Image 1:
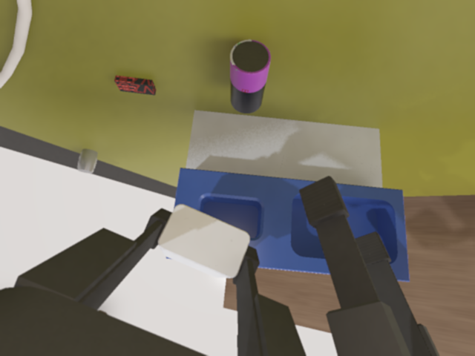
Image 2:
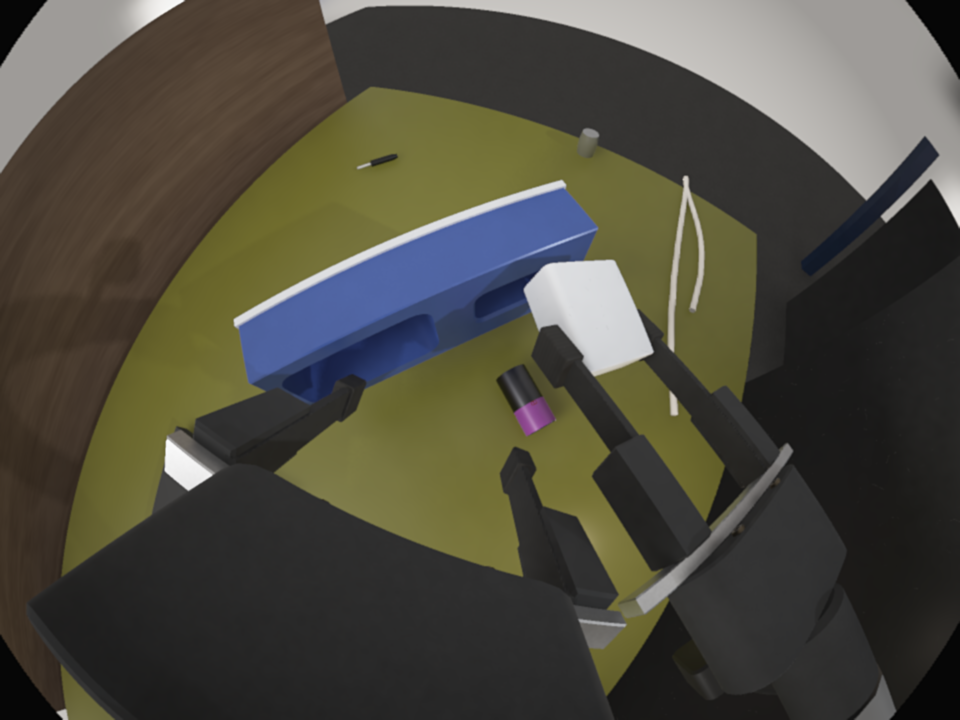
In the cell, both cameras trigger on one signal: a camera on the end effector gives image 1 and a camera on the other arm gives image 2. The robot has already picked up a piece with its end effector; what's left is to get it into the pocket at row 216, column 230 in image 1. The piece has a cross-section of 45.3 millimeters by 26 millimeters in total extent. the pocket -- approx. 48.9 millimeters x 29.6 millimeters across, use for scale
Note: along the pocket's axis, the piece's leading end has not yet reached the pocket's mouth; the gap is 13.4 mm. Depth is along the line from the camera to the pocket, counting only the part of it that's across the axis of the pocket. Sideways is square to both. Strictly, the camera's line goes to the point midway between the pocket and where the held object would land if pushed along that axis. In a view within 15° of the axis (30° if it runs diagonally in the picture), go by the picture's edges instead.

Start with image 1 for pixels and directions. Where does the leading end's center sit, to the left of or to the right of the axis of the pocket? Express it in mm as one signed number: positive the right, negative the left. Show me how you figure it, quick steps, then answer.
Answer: Leading end at [198, 248], pocket at [230, 216]
Gap along the axis ≈ 13.4 mm
Pushed straight in, it lands at [200, 249]
Its miss has a component of 28.9 px to the left
Scale that way ≈ 1.3 px/mm
Offset = 28.9 / 1.3 = 22.2 mm
So: -22.2
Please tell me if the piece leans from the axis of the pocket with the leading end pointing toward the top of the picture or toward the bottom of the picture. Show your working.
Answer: Leading end at [198, 248]
30 mm back along its center line: [202, 244]
If it were straight, that would be at [193, 248]
The difference has a component of 4.4 px toward the top of the picture
At about 1.72 px/mm, that's 4.4 / 1.72 = 2.6 mm
Its rear end leans asin(2.6 / 30) = 5° that way, so its leading end points toward the bottom of the picture
So: Down
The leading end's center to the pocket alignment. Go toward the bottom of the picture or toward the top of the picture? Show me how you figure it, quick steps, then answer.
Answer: Leading end at [198, 248], pocket at [230, 216]
Gap along the axis ≈ 13.4 mm
Pushed straight in, it lands at [200, 249]
Its miss has a component of 32.9 px toward the bottom of the picture
Scale that way ≈ 1.32 px/mm
Offset = 32.9 / 1.32 = 24.9 mm
So: Up
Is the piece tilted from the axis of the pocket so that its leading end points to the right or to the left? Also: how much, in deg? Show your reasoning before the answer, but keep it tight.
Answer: Leading end at [198, 248]
30 mm back along its center line: [202, 244]
If it were straight, that would be at [193, 248]
The difference has a component of 8.7 px to the right
At about 1.67 px/mm, that's 8.7 / 1.67 = 5.2 mm
Its rear end leans asin(5.2 / 30) = 10° that way, so its leading end points to the left
So: 10° left
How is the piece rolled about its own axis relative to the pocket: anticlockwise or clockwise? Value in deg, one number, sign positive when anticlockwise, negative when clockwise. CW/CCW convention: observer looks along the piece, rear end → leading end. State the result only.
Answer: -17
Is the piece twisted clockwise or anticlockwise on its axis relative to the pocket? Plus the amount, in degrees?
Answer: 17° clockwise
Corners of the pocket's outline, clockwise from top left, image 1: [201, 194], [262, 200], [259, 238], [196, 232]
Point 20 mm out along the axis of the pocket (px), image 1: [230, 212]
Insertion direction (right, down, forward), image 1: [-0.04, 0.27, 0.96]
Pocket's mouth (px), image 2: [516, 294]
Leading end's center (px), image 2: [570, 274]
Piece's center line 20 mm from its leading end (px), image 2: [585, 311]
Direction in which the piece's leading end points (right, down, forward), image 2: [-0.29, -0.93, 0.23]
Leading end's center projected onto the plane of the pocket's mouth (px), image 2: [555, 254]
